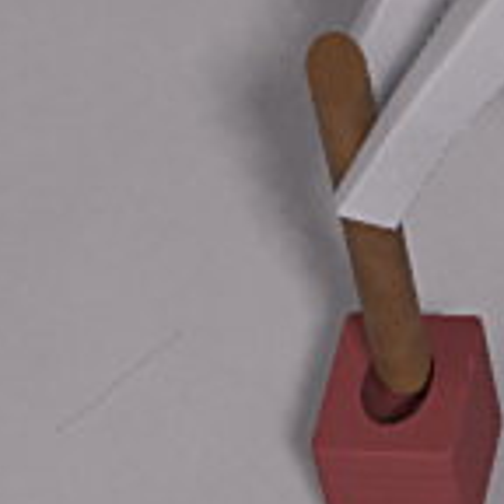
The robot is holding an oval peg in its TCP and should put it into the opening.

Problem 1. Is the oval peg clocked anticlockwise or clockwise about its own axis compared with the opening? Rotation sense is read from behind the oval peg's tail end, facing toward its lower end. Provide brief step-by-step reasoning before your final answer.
Across its lower end, its midline runs from (374, 362) to (429, 351)
Matched to the opening, that would run from (374, 355) to (429, 357)
So it's rolled about 19° anticlockwise
Answer: Anticlockwise

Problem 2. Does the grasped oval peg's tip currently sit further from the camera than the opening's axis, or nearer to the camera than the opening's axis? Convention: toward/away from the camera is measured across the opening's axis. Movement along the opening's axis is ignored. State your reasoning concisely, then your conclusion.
Lower end at (401, 356), opening at (397, 381)
Gap along the axis ≈ 2.0 mm
Pushed straight in, it lands at (403, 365)
Its miss has a component of 14.0 px further from the camera
Scale that way ≈ 4.42 px/mm
Offset = 14.0 / 4.42 = 3.2 mm
Answer: Further

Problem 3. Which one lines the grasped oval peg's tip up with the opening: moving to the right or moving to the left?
Left
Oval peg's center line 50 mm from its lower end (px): (351, 136)
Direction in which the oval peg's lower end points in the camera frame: [0.08, 0.67, 0.74]
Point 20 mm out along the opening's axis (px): (378, 296)
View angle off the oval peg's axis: 44°
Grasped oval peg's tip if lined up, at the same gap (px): (395, 372)
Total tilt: 0°
